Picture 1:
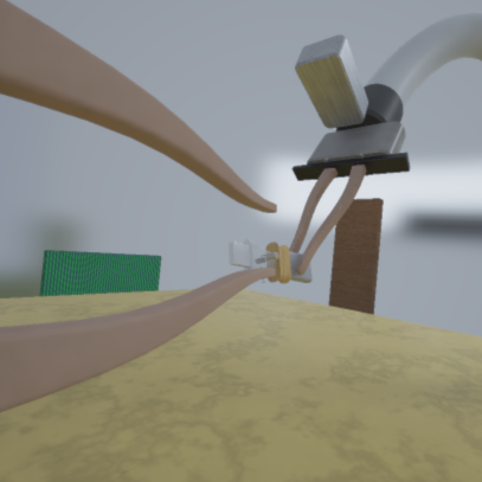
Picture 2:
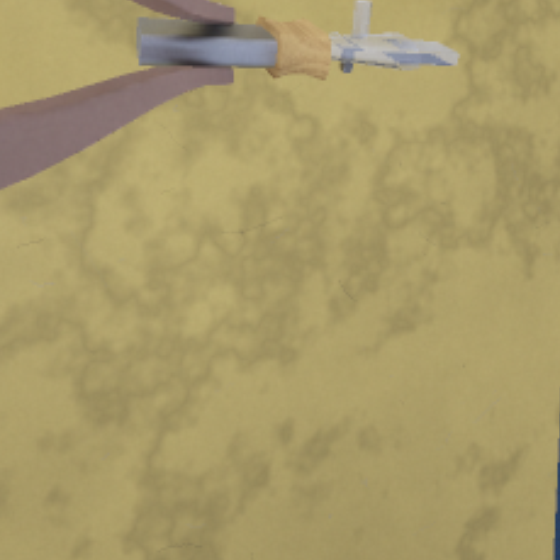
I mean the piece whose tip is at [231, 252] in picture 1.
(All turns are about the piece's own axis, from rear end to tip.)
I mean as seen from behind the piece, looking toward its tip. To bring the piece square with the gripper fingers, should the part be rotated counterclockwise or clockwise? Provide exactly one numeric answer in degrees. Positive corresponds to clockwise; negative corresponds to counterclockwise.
-15.5
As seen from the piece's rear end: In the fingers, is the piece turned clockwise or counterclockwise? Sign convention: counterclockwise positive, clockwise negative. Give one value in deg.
-15.5
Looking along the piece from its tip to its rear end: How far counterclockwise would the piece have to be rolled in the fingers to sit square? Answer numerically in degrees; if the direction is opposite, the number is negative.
-15.5
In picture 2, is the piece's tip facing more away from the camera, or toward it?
Away
